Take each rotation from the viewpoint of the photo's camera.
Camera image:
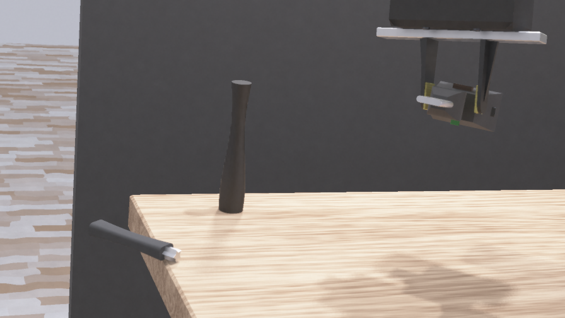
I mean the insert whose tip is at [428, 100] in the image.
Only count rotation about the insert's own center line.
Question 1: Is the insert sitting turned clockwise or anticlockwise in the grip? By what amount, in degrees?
Clockwise, 8 degrees
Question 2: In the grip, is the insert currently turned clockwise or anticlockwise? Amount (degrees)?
Clockwise, 8 degrees
